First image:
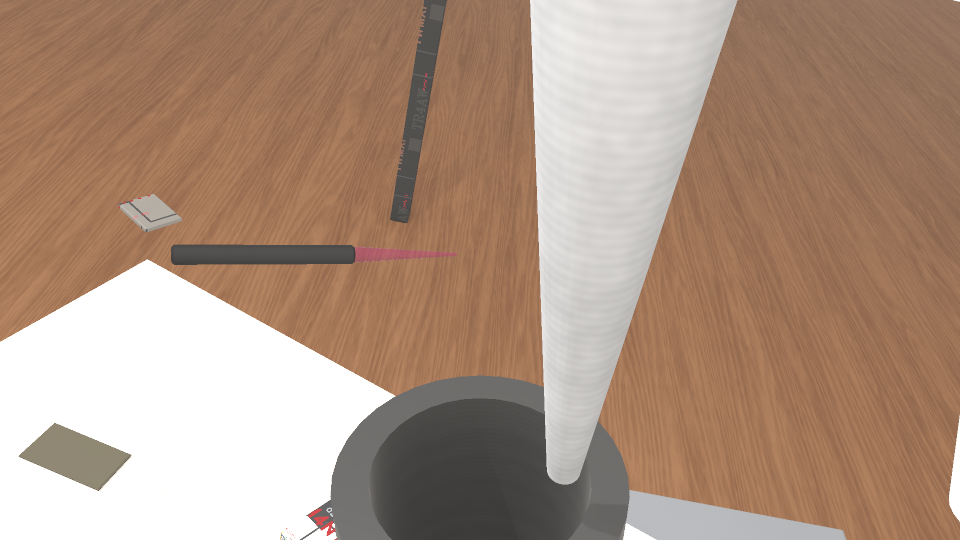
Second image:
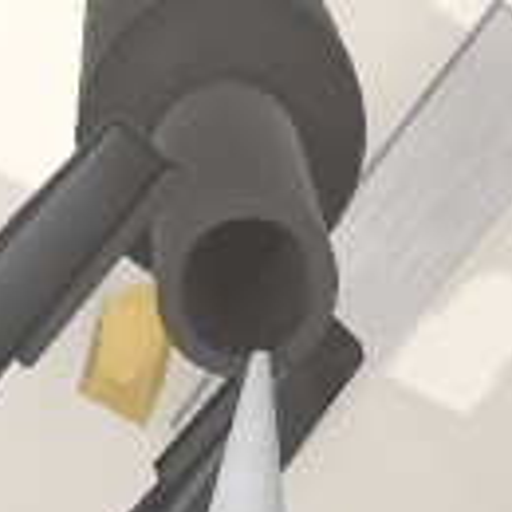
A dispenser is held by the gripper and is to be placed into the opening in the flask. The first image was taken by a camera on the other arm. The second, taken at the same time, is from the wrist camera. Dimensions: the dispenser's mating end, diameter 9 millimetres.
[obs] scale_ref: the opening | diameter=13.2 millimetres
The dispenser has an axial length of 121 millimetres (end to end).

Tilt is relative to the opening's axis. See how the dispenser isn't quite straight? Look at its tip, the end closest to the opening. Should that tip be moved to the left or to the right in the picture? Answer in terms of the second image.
Left
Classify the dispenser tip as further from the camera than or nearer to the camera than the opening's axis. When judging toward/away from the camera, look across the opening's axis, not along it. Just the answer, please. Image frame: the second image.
further
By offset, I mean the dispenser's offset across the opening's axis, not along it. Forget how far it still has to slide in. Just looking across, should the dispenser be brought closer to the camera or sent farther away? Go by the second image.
closer
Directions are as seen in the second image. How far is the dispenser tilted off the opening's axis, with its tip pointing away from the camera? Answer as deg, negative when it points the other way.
-5.6
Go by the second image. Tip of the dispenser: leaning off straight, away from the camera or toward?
Toward
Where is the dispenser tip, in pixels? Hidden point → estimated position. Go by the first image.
[563, 469]
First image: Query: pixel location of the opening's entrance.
[479, 476]
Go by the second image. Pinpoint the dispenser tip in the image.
[260, 358]
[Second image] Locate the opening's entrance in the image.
[246, 289]
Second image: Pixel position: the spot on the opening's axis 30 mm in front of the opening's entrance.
[267, 406]
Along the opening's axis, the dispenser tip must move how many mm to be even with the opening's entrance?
4.1 mm
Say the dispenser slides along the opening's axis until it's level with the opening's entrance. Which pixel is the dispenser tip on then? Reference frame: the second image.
[257, 343]
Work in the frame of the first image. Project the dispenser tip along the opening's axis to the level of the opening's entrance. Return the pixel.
[559, 519]
